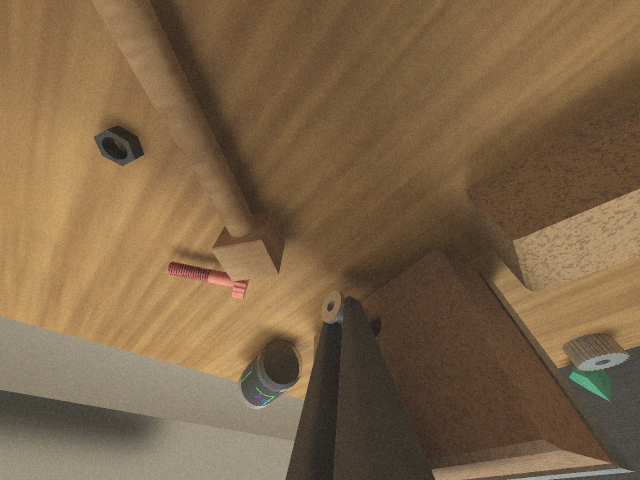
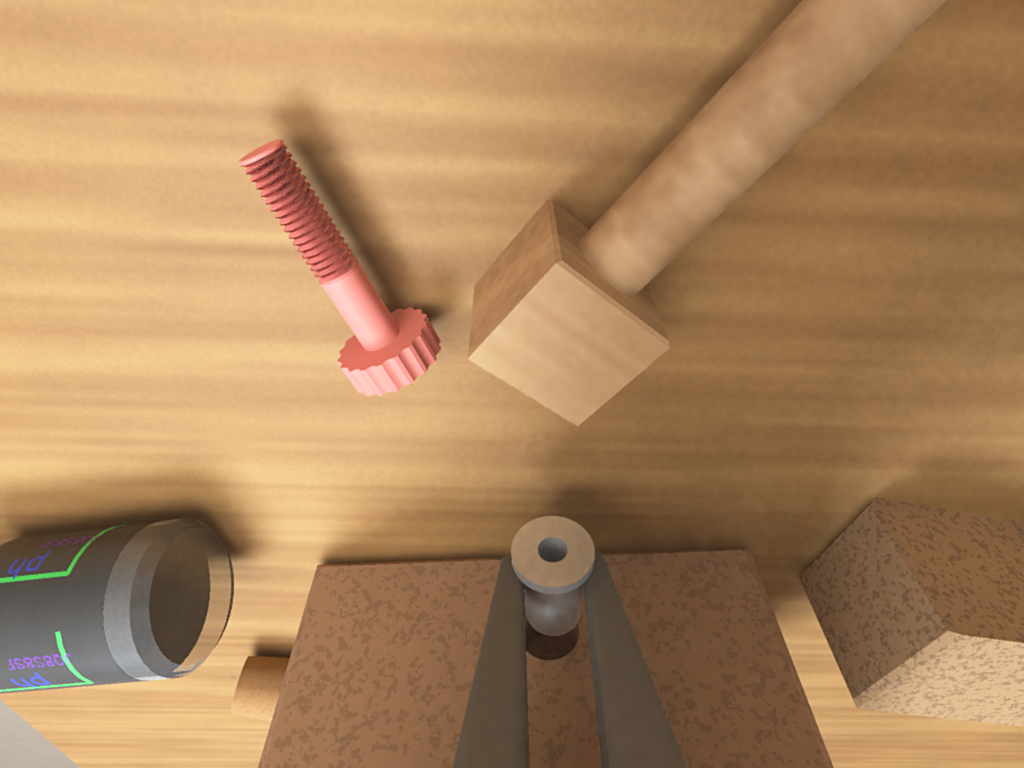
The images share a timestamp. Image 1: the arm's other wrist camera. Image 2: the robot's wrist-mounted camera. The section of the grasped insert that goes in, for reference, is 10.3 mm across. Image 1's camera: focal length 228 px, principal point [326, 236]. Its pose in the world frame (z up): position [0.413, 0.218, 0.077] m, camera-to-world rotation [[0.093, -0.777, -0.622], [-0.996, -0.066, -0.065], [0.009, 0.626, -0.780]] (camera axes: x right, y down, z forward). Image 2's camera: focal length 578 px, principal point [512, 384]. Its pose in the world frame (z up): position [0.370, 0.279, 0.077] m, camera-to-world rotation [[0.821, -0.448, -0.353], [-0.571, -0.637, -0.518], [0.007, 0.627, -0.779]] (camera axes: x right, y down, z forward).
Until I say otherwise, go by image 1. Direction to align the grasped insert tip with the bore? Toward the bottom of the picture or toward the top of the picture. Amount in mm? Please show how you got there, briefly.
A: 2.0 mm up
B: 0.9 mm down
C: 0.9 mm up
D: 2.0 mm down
Tip at [362, 320], bore at [372, 326]
Gap along the axis ≈ 6.9 mm
Pushed straight in, it lands at [373, 324]
Its miss has a component of 2.0 px toward the top of the picture
Scale that way ≈ 2.19 px/mm
Offset = 2.0 / 2.19 = 0.9 mm
Answer: B
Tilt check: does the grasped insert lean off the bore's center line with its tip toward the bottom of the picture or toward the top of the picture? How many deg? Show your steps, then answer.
Tip at [362, 320]
10 mm back along its center line: [346, 312]
If it were straight, that would be at [346, 312]
The difference has a component of 0.1 px toward the top of the picture
At about 2.33 px/mm, that's 0.1 / 2.33 = 0.0 mm
Its tail end leans asin(0.0 / 10) = 0° that way
Answer: 0°
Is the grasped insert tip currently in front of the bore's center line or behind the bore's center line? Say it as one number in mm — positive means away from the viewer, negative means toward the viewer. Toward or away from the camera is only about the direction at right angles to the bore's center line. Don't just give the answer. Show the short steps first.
Image 1: tip at [362, 320], bore at [372, 326]
Image 2: tip at [553, 609], bore at [548, 630]
Let g be the gap along the axis, d the offset away from image 1's camera, and s the offset downward in image 1
s ≈ -0.9 mm
In image 1 it looks 4.8 mm out along the axis: 0.75 g + 0.66 d = 4.8
In image 2 it looks 1.0 mm across the axis (right is positive): -0.77 d - 0.64 s = 1.0
Solving: g = 6.9 mm, d = -0.6 mm
Answer: -0.6
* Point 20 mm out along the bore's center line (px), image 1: [339, 312]
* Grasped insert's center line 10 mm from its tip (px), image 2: [552, 579]
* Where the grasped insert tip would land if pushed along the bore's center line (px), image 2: [553, 628]
